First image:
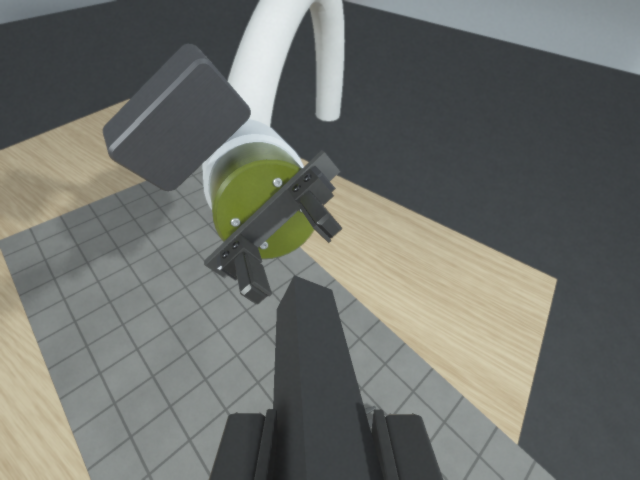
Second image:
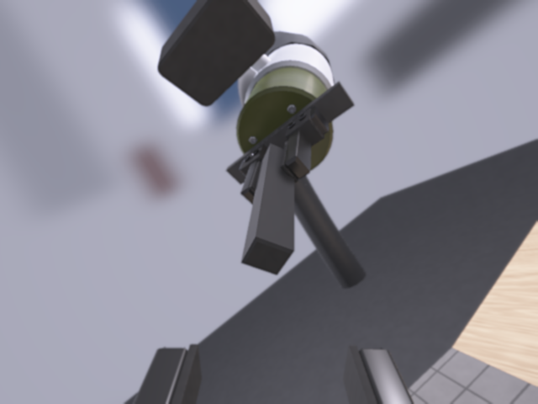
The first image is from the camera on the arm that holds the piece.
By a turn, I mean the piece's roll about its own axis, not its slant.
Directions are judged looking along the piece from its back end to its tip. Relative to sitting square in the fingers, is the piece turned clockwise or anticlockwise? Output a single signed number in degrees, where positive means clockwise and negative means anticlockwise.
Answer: 26

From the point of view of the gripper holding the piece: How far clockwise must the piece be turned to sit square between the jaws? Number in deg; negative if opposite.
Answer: -26

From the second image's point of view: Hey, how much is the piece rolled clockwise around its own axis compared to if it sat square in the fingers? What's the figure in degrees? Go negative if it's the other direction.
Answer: -26

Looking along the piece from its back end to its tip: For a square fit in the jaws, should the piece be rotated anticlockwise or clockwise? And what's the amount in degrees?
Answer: Anticlockwise, 26°

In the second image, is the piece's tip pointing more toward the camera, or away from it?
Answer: Toward
